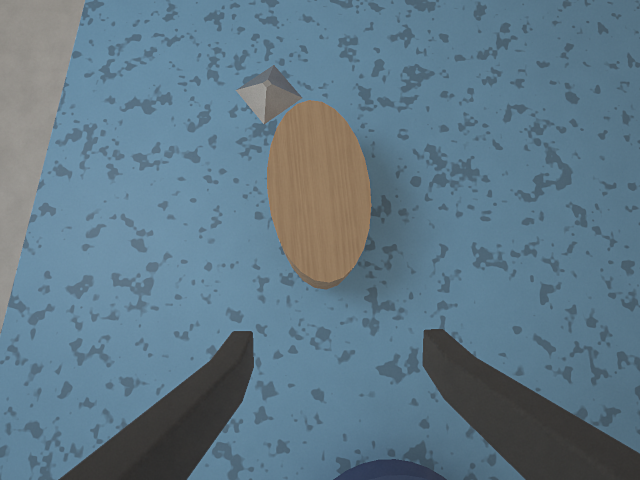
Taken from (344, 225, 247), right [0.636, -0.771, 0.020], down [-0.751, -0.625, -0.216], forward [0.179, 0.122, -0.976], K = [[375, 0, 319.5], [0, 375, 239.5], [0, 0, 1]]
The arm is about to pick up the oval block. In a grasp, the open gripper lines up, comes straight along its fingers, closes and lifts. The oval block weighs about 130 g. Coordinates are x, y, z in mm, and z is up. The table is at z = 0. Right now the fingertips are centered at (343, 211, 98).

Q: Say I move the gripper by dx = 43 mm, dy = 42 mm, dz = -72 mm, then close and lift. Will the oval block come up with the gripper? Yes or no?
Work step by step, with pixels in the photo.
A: Open fingertips: (267, 239) and (375, 238)
Their height above the table: 26 mm
Way in: clear.
The fingers overlap it by 22 mm from their tips.
Width at the pads: 53 mm
Once gripped, the pads press on it about 10° from head-on.
Weight: about 130 g
Center of mass: (318, 198)
The pads can hold that.
Answer: Yes

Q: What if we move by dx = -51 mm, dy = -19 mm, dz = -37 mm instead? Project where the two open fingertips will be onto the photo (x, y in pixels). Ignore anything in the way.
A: (221, 464) and (366, 461)

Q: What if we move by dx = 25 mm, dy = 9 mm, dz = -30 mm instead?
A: (284, 291) and (420, 290)

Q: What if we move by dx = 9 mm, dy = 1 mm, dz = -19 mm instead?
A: (271, 328) and (420, 327)

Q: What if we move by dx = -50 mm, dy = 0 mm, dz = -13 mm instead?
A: (172, 451) and (338, 448)

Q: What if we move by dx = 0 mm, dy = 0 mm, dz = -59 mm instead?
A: (270, 342) and (391, 341)

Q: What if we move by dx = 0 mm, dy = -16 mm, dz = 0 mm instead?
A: (285, 377) and (456, 375)

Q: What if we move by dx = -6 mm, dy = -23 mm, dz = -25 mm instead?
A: (293, 392) and (440, 390)
